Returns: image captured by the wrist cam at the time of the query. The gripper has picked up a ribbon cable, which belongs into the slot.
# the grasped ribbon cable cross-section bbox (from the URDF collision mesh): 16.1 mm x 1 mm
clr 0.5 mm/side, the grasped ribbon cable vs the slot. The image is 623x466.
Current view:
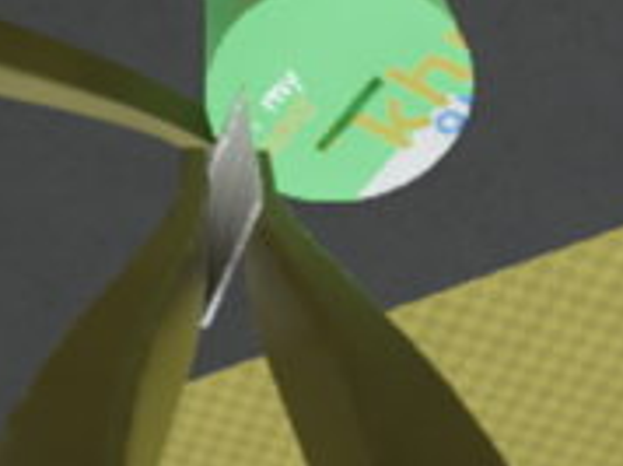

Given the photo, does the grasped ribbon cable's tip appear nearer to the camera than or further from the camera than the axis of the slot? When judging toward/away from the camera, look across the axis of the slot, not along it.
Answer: nearer
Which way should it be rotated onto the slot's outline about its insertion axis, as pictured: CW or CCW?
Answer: CW
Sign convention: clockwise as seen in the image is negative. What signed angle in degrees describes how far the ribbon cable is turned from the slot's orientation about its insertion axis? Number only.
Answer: 10
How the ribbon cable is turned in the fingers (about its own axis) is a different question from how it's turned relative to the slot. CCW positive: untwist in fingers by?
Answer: +21°
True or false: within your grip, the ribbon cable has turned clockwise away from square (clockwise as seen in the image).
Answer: True
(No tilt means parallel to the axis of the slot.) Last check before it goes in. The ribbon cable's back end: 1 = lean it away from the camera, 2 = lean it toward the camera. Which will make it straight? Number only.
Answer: 1
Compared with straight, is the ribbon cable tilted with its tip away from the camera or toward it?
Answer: It's tilted with its tip away from the camera.
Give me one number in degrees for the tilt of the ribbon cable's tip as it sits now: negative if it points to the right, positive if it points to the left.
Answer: +2°
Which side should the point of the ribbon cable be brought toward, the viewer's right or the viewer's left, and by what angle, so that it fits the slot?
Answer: The viewer's right, 2°
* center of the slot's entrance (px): x=348, y=115
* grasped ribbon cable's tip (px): x=224, y=129
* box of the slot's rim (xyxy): [314, 76, 384, 152]
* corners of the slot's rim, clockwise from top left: x=374, y=76, x=384, y=81, x=324, y=152, x=314, y=147
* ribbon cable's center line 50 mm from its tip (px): x=231, y=258
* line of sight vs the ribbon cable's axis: 17°
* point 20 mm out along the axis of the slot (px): x=365, y=188
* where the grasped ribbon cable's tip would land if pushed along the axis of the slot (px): x=223, y=102
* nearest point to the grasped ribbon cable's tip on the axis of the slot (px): x=355, y=143
